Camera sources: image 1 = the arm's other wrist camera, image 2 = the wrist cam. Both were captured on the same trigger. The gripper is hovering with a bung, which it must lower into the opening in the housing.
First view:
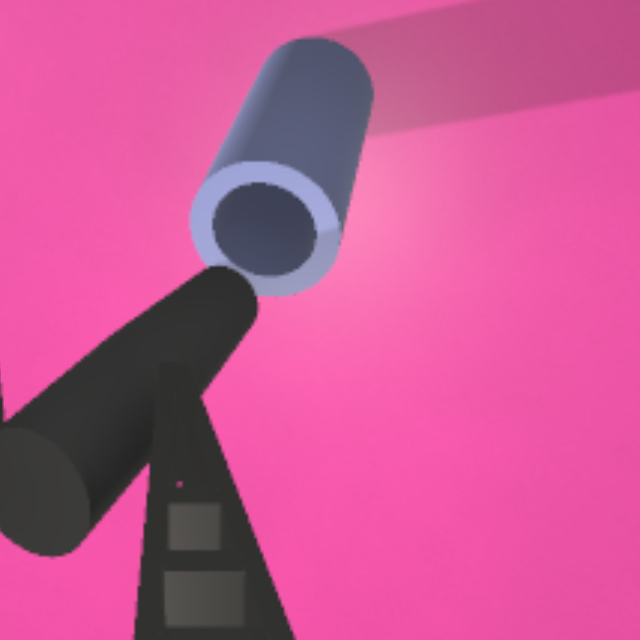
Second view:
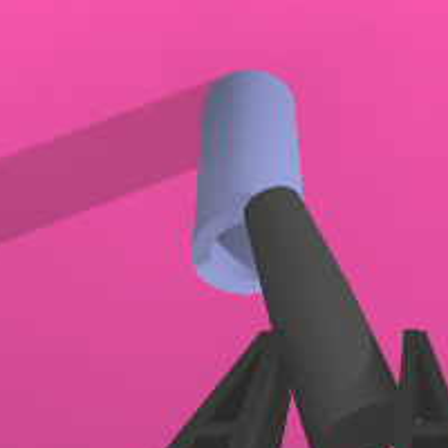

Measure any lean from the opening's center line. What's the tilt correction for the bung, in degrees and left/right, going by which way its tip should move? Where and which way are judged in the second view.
13.3° right
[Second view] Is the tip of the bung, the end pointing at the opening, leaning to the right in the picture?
No
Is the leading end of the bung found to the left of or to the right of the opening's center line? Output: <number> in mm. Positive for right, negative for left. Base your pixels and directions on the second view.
3.4
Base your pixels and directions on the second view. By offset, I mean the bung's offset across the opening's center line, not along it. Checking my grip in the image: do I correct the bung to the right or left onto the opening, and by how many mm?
Left, 3.4 mm
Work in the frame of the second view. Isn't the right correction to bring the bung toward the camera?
No
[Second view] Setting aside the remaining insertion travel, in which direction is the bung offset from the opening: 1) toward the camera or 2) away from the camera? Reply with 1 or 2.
1
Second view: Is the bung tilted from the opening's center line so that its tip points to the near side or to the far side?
near side
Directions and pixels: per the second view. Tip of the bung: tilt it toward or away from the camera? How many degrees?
Away, 5.0°
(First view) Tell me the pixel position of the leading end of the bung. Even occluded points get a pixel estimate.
(224, 300)
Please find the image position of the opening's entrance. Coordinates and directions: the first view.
(264, 230)
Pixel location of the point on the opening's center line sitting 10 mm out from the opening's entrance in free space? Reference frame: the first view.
(246, 277)
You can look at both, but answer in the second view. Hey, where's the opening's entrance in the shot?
(250, 252)
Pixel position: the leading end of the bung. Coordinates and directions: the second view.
(272, 208)
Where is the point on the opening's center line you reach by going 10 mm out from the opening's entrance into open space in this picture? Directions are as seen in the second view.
(251, 300)
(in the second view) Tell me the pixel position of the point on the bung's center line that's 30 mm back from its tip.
(338, 374)
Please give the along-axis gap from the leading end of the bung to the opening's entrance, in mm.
1.2 mm
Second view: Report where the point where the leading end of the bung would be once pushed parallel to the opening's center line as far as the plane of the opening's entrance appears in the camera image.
(272, 203)
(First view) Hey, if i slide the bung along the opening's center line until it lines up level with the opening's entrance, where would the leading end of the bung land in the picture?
(226, 294)
